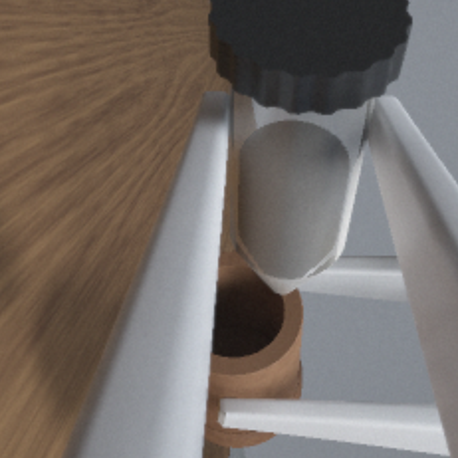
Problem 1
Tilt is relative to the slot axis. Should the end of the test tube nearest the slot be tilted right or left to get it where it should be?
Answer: right

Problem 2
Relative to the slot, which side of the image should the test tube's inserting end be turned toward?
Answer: Right

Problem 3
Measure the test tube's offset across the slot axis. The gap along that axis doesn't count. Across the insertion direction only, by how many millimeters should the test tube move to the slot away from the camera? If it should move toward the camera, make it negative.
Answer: +8.8 mm

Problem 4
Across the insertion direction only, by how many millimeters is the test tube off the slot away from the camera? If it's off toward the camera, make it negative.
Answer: -8.8 mm

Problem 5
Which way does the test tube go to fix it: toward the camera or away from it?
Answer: Away from the camera, 8.8 mm.

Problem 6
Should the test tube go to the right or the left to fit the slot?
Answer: It should go to the left.
